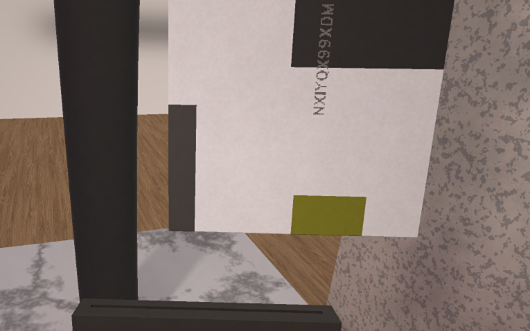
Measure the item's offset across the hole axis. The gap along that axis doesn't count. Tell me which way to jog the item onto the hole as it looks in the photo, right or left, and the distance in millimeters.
Left, 18.4 millimeters
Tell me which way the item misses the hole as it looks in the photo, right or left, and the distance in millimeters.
Right, 18.4 millimeters
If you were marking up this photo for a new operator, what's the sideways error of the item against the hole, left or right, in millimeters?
Right, 18.4 mm
